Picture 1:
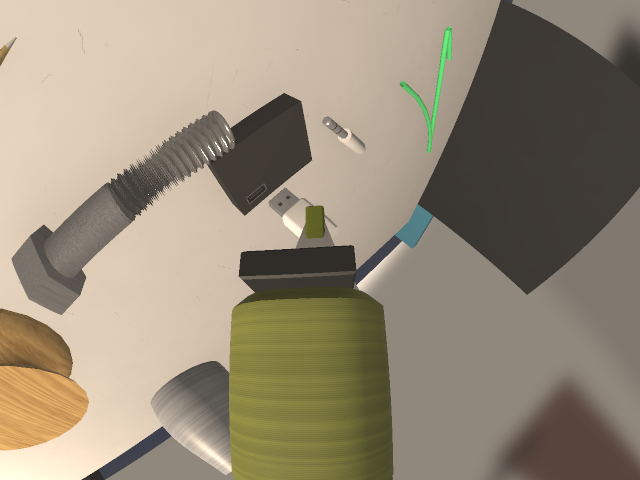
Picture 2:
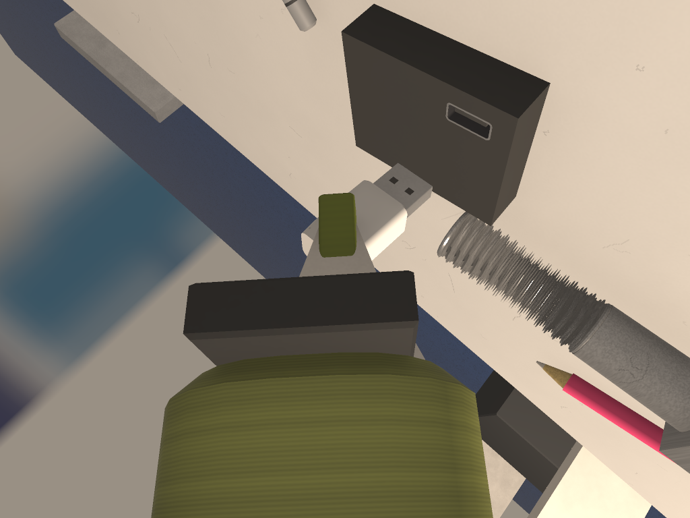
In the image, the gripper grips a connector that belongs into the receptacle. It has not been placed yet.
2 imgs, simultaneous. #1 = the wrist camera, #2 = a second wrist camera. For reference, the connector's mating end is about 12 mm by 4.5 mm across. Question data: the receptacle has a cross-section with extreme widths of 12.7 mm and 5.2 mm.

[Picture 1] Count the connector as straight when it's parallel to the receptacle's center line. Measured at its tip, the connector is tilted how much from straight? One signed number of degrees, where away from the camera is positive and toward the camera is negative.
-7°
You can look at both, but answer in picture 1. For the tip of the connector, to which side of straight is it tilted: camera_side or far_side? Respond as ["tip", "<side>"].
["tip", "camera_side"]
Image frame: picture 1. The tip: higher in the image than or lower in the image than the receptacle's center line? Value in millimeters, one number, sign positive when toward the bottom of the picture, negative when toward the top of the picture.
-6.0
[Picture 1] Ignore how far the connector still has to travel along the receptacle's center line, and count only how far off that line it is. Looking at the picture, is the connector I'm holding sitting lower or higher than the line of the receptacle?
higher
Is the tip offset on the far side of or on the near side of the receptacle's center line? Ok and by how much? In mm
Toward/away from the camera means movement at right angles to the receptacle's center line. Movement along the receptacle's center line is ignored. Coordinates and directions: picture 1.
7.7 mm to the near side
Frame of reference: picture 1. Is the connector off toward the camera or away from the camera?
toward the camera
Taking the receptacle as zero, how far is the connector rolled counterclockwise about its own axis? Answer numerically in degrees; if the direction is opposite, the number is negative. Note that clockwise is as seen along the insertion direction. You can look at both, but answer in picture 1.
-2
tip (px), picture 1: (277, 196)
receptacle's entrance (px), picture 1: (256, 193)
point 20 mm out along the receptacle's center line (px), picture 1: (278, 213)
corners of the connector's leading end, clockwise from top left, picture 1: (267, 201), (285, 187), (285, 191), (269, 206)
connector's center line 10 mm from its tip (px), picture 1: (290, 208)
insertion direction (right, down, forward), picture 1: [-0.70, -0.61, 0.37]
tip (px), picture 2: (414, 179)
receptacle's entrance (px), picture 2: (468, 121)
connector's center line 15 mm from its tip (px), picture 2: (377, 211)
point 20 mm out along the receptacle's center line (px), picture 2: (421, 171)
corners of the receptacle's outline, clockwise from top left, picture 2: (448, 103), (490, 125), (487, 139), (447, 118)
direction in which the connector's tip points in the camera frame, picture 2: [0.69, -0.61, 0.40]
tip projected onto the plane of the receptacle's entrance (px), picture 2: (453, 138)
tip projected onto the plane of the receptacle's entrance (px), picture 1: (257, 179)
